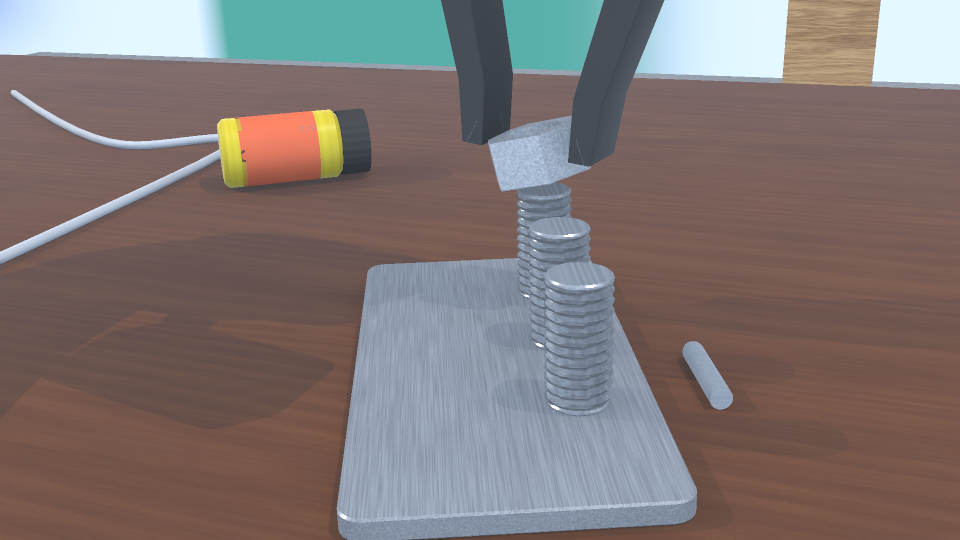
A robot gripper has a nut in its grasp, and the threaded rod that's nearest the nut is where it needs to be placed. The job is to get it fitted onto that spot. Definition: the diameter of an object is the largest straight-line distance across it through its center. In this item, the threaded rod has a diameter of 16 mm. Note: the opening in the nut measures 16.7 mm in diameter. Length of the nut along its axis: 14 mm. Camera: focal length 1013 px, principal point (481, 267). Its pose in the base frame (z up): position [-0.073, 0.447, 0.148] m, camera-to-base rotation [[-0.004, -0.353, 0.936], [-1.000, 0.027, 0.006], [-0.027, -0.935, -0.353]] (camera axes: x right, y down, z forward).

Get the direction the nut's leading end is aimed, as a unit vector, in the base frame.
[-0.10, -0.22, -0.97]
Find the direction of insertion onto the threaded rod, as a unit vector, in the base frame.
[0.00, 0.00, -1.00]
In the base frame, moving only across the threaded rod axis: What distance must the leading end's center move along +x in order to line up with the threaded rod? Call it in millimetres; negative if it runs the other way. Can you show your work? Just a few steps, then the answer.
Move right ≈ 0.0 mm, along [-0.06, -1.00, 0.00]
Move farther from the camera ≈ -0.2 mm, along [1.00, -0.06, 0.00]
x: 0.0 × -0.06 + -0.2 × 1.0 = -0.2 mm
Answer: -0.2
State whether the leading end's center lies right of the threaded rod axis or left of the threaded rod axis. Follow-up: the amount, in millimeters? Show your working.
Leading end at (543, 176), threaded rod at (543, 188)
Gap along the axis ≈ 3.6 mm
Pushed straight on, it lands at (543, 188)
Its miss has a component of 0.1 px left
Scale that way ≈ 3.53 px/mm
Offset = 0.1 / 3.53 = 0.0 mm
Answer: 0.0 mm
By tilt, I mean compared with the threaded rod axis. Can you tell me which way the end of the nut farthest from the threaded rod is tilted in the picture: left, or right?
Left
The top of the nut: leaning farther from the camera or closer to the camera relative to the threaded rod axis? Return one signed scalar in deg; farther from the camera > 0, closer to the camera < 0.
5
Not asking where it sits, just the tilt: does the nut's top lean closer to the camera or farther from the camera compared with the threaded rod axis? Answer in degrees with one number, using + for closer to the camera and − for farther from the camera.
-5
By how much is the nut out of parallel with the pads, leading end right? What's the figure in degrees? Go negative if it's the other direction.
19
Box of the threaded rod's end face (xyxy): [518, 181, 569, 195]
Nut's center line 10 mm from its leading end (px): (535, 141)
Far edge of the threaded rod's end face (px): (543, 181)
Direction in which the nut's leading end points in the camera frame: [0.25, 0.94, 0.24]
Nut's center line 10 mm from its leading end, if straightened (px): (543, 141)
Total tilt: 14 deg
